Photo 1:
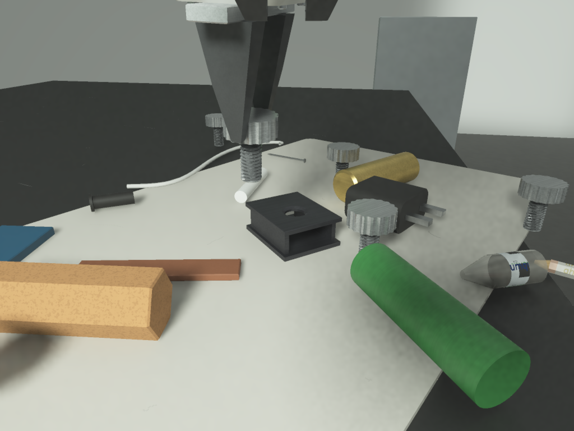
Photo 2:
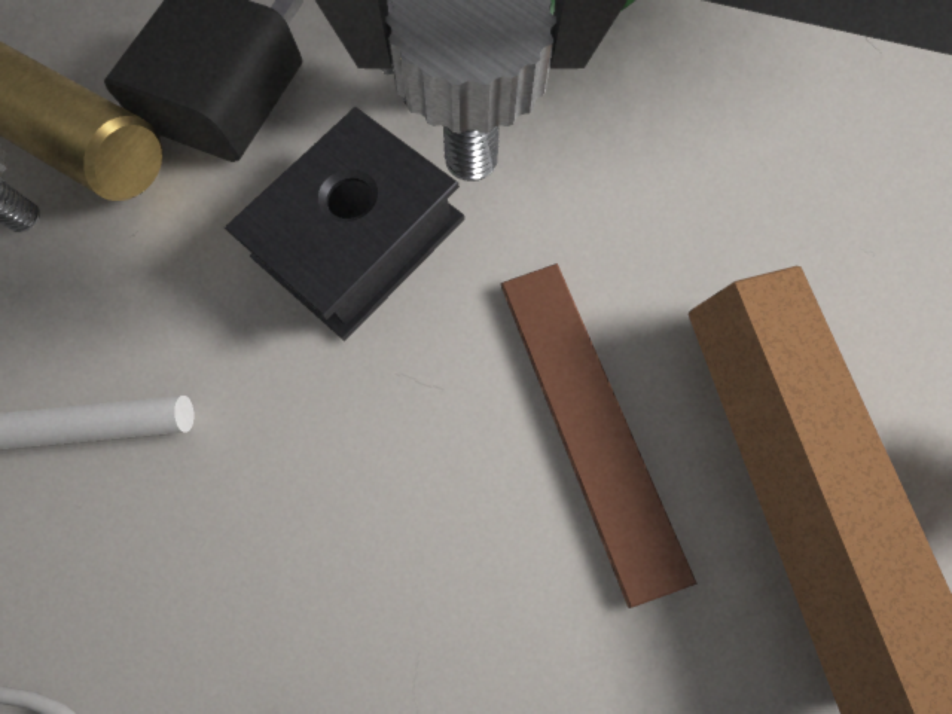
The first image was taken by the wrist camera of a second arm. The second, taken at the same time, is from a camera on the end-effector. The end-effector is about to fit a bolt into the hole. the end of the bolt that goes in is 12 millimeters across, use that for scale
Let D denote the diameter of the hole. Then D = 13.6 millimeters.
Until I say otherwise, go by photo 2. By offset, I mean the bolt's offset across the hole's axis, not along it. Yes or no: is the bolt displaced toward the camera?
Yes
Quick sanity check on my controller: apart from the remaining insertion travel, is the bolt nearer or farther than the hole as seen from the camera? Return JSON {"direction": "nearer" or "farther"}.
{"direction": "nearer"}
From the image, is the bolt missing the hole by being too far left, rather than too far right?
No
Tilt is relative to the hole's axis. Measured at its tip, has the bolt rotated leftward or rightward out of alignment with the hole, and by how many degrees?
Leftward, 5.4°
